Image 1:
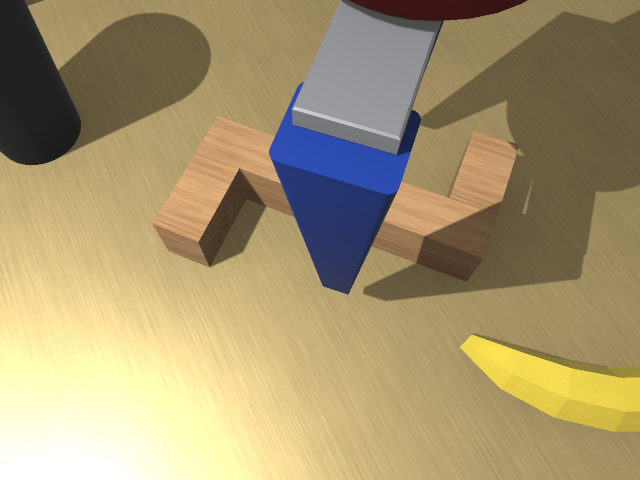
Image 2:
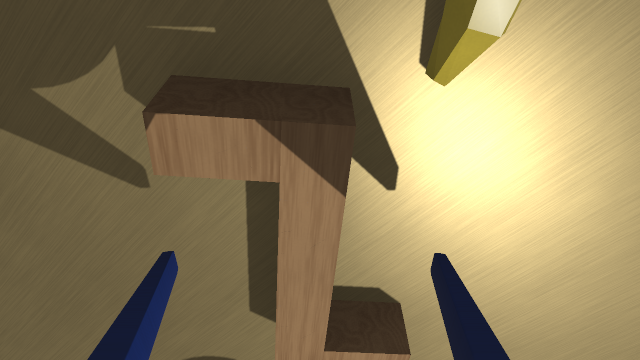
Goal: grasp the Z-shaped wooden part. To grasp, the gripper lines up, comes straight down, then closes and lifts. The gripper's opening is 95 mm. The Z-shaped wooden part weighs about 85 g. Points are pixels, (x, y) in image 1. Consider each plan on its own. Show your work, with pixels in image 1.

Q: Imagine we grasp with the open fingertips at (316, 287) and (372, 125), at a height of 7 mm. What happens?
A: Way in: clear.
The fingers overlap it by 23 mm from their tips.
Width at the pads: 22 mm
Once gripped, the pads press on it head-on.
Weight: about 85 g
Center of mass: (341, 198), 2 mm horizontally from the middle of where it's gripped
The pads can hold that.
Answer: It's held firmly, and lifts cleanly.

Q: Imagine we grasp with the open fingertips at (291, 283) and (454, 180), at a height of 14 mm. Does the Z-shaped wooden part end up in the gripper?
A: Way in: a finger hits the Z-shaped wooden part at (468, 170).
Answer: No

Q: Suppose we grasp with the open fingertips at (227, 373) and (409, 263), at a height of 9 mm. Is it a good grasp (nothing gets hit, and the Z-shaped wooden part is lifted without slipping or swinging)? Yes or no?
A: Way in: a finger hits the Z-shaped wooden part at (416, 233).
Answer: No

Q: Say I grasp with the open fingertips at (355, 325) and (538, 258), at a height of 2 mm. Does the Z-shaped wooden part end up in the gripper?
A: Way in: clear.
The fingers overlap it by 27 mm from their tips.
They meet a corner or a slope.
That's too steep for friction to hold.
Answer: No

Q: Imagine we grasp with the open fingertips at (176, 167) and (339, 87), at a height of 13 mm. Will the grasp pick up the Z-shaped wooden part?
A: Way in: clear.
The fingers overlap it by 16 mm from their tips.
They only catch its edge, so the first finger pushes it aside.
Answer: No.
